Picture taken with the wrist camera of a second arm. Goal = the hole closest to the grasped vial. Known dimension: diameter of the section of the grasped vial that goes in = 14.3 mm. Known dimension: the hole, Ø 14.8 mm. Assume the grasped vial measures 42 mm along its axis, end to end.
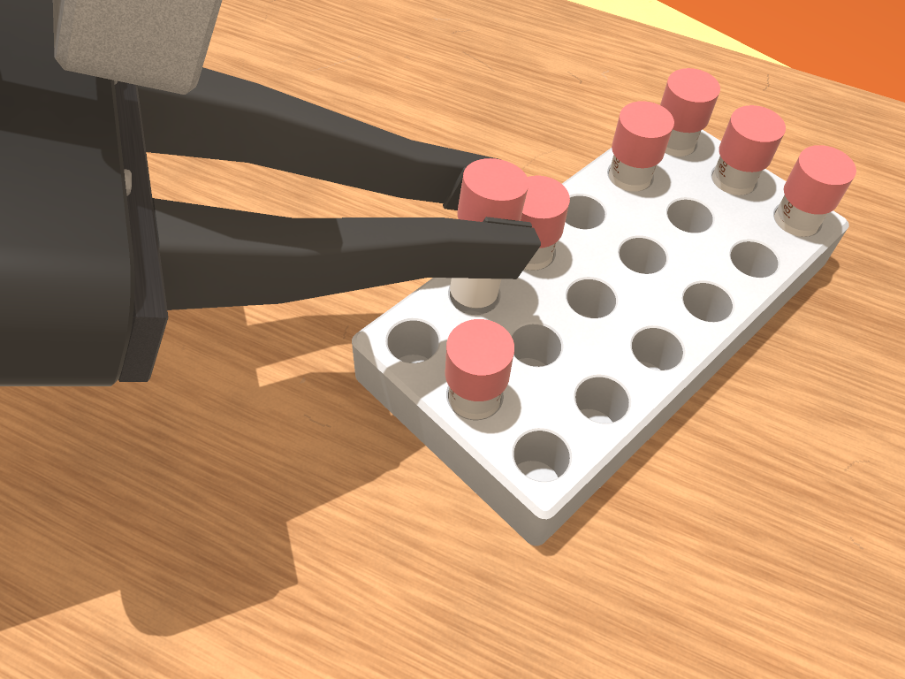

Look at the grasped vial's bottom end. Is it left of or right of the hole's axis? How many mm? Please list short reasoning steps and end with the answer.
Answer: Leading end at [473, 292], hole at [474, 293]
Gap along the axis ≈ 2.0 mm
Pushed straight in, it lands at [473, 296]
Its miss has a component of 1.1 px left
Scale that way ≈ 3.35 px/mm
Offset = 1.1 / 3.35 = 0.3 mm
So: left, 0.3 mm
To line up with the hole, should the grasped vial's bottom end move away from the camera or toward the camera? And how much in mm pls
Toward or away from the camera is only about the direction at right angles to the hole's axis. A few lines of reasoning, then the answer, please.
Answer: Leading end at [473, 292], hole at [474, 293]
Gap along the axis ≈ 2.0 mm
Pushed straight in, it lands at [473, 296]
Its miss has a component of 3.1 px toward the camera
Scale that way ≈ 2.65 px/mm
Offset = 3.1 / 2.65 = 1.2 mm
So: away, 1.2 mm
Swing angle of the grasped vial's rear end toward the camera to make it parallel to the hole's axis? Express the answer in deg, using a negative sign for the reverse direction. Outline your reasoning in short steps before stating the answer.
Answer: If it were straight, the grasped vial would be seen about 38° from end-on
It's seen about 45° from end-on
Its rear end leans 45 - 38 = 7° away from the camera, so its leading end points toward the camera
So: 7
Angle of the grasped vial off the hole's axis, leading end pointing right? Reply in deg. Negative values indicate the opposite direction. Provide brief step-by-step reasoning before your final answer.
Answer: Leading end at [473, 292]
30 mm back along its center line: [488, 215]
If it were straight, that would be at [480, 223]
The difference has a component of 8.2 px right
At about 3.74 px/mm, that's 8.2 / 3.74 = 2.2 mm
Its rear end leans asin(2.2 / 30) = 4° that way, so its leading end points left
So: -4
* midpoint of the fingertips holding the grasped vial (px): [508, 218]
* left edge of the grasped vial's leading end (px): [452, 289]
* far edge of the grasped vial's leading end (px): [474, 277]
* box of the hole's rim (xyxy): [449, 274, 498, 313]
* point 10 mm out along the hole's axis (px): [476, 272]
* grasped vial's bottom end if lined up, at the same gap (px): [474, 289]
